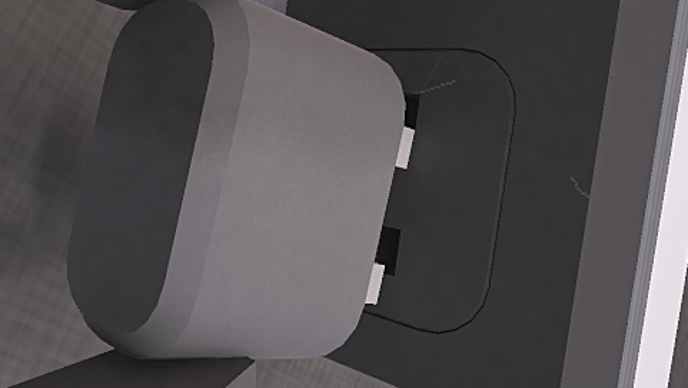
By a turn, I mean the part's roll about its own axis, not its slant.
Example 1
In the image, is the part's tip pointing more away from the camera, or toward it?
Away
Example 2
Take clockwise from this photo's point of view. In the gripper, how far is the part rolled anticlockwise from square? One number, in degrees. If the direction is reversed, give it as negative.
-9
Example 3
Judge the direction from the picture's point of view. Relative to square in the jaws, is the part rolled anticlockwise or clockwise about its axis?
Clockwise
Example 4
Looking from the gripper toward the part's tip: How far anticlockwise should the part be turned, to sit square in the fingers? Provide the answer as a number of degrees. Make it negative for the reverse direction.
9
